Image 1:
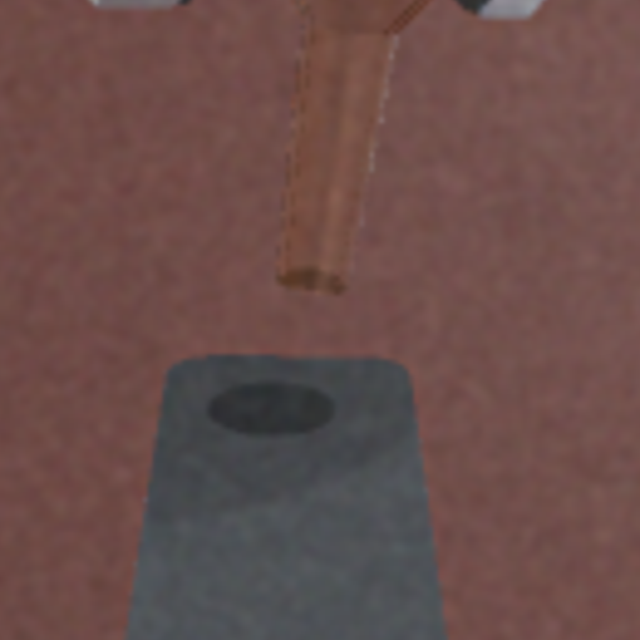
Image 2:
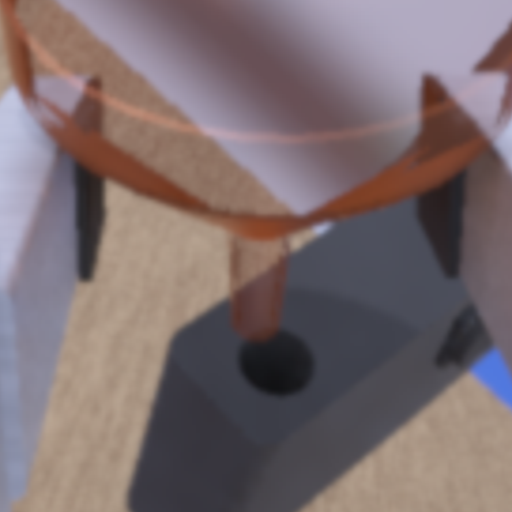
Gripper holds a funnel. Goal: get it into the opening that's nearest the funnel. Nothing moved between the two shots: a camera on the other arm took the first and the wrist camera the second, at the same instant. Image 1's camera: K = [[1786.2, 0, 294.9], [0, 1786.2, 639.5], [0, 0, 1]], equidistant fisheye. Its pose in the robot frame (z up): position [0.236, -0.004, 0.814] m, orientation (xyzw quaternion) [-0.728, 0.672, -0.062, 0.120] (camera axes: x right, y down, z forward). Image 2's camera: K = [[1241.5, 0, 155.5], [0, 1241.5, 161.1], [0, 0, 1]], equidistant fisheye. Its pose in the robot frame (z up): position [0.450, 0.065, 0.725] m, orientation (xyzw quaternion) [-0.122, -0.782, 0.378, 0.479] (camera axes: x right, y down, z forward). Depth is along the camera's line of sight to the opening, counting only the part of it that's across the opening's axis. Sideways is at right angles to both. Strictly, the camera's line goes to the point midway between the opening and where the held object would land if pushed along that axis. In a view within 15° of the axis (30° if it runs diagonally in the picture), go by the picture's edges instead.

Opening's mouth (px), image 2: [276, 361]
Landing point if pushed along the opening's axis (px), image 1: [309, 389]
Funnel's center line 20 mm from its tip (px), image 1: [345, 54]
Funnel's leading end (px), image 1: [311, 284]
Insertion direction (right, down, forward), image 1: [-0.01, 0.84, 0.54]
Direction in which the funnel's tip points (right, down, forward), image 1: [-0.14, 0.89, 0.43]
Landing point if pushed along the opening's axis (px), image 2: [240, 359]
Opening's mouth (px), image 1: [272, 408]
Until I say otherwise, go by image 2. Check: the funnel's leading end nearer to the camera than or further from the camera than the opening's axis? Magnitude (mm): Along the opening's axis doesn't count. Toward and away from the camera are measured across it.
Nearer, 2 mm
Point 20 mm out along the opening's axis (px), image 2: [310, 281]
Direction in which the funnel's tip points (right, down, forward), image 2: [0.03, 0.66, 0.75]
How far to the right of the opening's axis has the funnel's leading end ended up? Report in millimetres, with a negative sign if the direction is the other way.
-5
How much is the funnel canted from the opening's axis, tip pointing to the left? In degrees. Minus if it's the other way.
-10
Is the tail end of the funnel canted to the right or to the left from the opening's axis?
Left
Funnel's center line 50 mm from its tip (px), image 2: [268, 43]
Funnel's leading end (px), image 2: [255, 321]
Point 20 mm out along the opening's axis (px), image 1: [273, 186]
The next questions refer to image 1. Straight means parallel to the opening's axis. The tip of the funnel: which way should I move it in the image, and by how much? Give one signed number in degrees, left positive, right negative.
-7°
